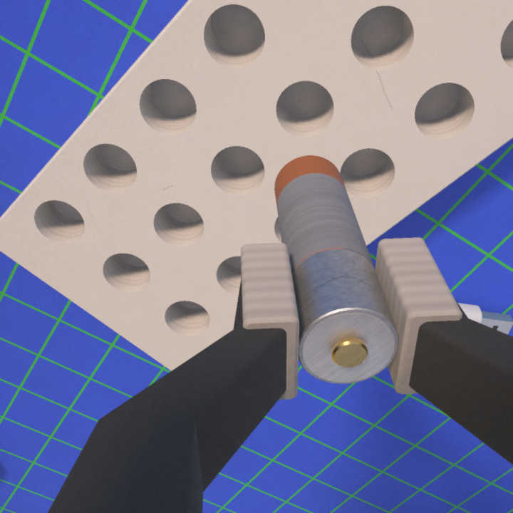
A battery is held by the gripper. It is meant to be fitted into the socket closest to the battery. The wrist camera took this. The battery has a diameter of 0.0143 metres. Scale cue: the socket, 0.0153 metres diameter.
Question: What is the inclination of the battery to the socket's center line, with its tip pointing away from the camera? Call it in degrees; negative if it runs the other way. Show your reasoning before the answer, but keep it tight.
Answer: Tip at (308, 186)
50 mm back along its center line: (348, 349)
If it were straight, that would be at (315, 349)
The difference has a component of 2.6 px farther from the camera
At about 5.34 px/mm, that's 2.6 / 5.34 = 0.5 mm
Its tail end leans asin(0.5 / 50) = 1° that way, so its tip points closer to the camera
Answer: -1
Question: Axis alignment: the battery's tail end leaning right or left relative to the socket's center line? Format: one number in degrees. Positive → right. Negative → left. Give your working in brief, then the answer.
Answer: Tip at (308, 186)
50 mm back along its center line: (348, 349)
If it were straight, that would be at (315, 349)
The difference has a component of 33.0 px right
At about 7.23 px/mm, that's 33.0 / 7.23 = 4.6 mm
Its tail end leans asin(4.6 / 50) = 5° that way, so its tip points left
Answer: 5
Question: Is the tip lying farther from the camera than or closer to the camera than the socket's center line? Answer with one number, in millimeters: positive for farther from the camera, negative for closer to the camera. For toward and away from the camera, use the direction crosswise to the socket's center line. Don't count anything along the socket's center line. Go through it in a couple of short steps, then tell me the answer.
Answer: Tip at (308, 186), socket at (304, 109)
Gap along the axis ≈ 38.9 mm
Pushed straight in, it lands at (305, 119)
Its miss has a component of 10.1 px farther from the camera
Scale that way ≈ 3.64 px/mm
Offset = 10.1 / 3.64 = 2.8 mm
Answer: 2.8
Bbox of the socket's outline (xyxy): [276, 81, 333, 136]
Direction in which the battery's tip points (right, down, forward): [-0.05, -0.55, 0.83]
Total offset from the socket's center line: 2.8 mm
